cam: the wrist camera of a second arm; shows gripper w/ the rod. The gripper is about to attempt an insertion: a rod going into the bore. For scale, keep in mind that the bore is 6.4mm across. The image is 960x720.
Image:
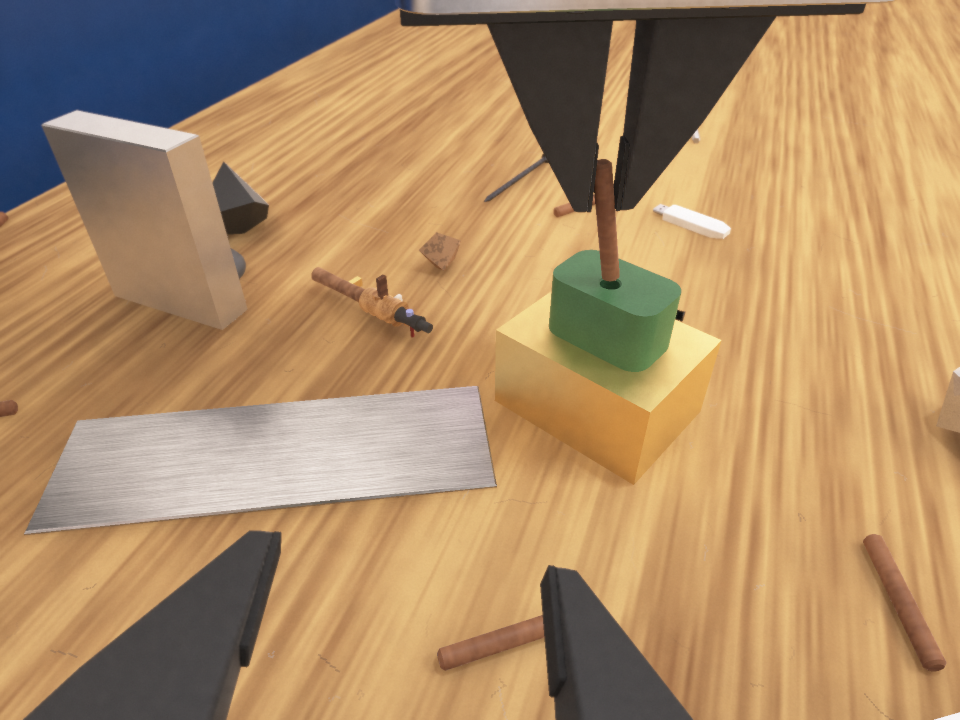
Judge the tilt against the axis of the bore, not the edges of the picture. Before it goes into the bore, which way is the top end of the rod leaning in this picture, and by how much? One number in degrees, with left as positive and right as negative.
10.5°
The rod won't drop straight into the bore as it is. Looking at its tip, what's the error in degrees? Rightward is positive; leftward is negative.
+10.5°
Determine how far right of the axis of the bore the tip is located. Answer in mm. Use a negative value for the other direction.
0.0
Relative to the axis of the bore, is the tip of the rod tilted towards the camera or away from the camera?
away
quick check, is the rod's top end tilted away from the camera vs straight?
no
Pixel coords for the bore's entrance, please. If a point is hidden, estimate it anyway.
[610, 283]
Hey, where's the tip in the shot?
[610, 278]
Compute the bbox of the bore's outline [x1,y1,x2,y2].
[600, 277, 620, 288]
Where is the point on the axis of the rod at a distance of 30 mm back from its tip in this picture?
[604, 193]
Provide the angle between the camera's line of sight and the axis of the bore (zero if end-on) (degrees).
57.1°
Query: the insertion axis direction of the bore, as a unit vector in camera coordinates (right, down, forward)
[0.00, 0.76, 0.65]
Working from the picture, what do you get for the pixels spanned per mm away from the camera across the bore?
1.7
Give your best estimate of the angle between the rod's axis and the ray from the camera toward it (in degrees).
54.9°
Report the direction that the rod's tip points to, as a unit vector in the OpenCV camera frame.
[0.19, 0.74, 0.64]
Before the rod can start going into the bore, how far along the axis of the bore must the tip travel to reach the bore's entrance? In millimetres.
1.9 mm
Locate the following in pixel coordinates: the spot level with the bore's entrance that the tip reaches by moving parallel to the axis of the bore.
[610, 283]
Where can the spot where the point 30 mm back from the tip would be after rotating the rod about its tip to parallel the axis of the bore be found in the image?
[623, 190]
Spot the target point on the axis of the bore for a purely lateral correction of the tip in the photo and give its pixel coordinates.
[610, 278]
